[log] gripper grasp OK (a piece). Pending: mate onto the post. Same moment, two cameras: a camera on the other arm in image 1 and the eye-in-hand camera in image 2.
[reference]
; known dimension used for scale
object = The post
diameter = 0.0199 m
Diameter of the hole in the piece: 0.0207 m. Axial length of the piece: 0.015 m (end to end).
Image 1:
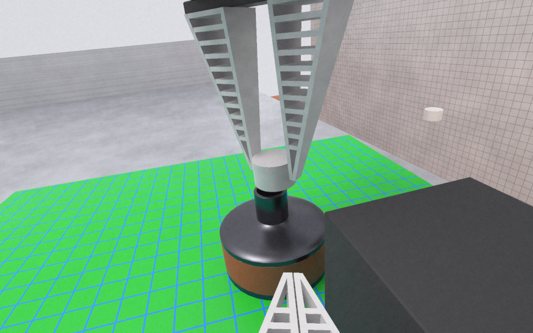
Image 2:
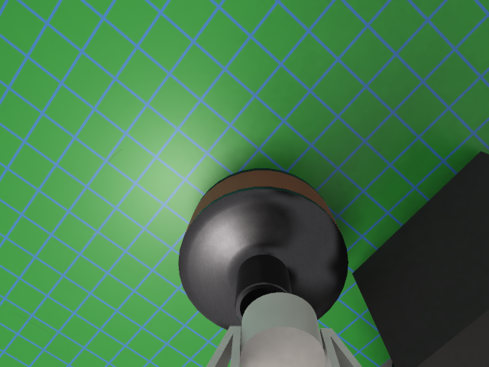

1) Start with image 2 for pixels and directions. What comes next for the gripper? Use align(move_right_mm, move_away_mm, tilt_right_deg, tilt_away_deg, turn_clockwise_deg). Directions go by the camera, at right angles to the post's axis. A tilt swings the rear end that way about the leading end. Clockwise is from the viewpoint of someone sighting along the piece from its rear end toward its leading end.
align(-4.7, -0.6, 0, -1, 0)
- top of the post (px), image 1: (270, 189)
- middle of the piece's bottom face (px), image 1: (275, 181)
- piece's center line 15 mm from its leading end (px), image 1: (273, 157)
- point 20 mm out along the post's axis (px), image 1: (267, 158)
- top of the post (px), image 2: (264, 308)
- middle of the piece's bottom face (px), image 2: (279, 323)
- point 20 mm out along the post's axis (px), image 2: (265, 354)
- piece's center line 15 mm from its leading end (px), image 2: (282, 360)
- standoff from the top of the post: 6.7 mm
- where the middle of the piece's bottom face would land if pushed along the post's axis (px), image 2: (278, 309)
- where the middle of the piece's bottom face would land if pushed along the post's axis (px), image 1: (276, 191)
